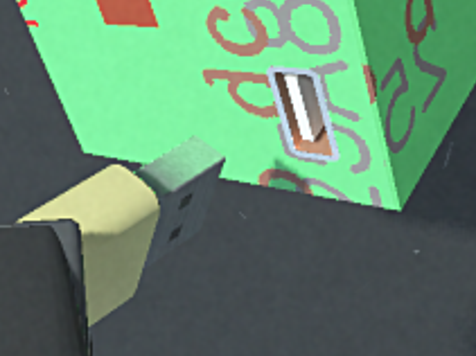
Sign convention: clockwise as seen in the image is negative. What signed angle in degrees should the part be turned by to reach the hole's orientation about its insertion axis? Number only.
25

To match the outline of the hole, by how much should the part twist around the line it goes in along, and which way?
Anticlockwise, 25°.

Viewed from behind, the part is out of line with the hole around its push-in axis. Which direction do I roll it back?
Counterclockwise

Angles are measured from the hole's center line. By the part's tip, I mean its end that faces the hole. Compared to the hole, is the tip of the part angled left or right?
Right.

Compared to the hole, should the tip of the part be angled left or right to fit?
Left.

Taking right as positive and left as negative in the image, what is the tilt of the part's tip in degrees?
15°

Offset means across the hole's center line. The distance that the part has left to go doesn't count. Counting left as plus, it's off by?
4.9 mm

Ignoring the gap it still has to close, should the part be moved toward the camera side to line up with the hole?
Yes

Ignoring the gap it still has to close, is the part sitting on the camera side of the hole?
No

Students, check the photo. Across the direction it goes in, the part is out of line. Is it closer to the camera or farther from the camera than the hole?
Farther

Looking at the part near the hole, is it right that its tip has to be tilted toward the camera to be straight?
Yes

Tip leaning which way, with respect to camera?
Away from the camera.
